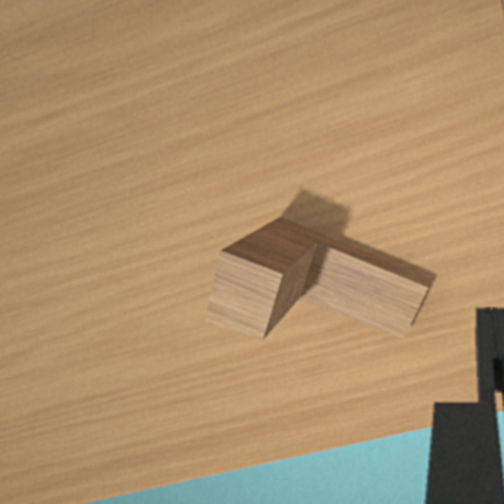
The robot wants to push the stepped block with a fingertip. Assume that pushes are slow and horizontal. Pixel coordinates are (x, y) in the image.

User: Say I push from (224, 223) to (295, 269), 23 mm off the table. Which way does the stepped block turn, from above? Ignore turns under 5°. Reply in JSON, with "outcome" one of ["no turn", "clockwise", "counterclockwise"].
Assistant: {"outcome": "no turn"}
